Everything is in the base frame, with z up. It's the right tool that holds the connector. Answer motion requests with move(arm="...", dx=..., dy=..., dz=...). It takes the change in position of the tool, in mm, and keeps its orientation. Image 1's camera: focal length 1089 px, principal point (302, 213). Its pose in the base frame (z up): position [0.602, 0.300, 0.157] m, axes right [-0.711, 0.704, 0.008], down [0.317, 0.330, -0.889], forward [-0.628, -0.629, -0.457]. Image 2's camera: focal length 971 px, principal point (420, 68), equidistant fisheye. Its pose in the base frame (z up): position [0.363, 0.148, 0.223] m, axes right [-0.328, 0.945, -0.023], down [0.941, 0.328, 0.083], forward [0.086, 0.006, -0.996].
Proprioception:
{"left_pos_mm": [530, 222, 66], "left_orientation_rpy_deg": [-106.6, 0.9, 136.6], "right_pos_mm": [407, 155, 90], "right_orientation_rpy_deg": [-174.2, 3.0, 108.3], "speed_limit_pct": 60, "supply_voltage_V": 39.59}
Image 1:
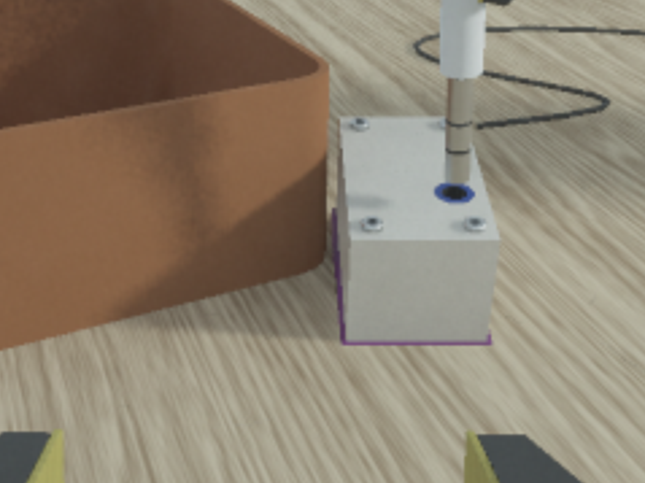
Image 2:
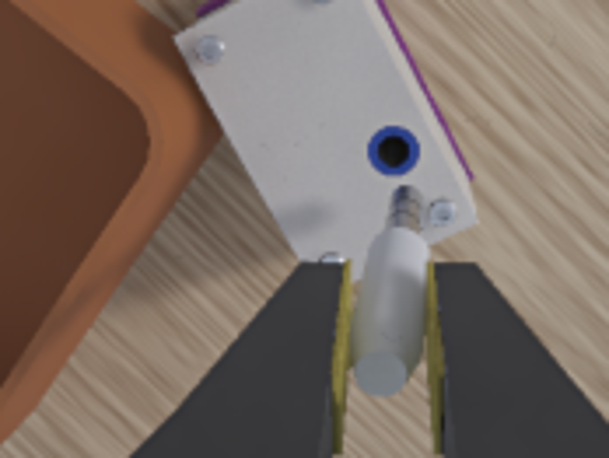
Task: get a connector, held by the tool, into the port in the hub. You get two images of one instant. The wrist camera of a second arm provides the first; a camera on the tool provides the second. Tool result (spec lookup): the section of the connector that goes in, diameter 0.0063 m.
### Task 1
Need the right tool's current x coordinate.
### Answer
407
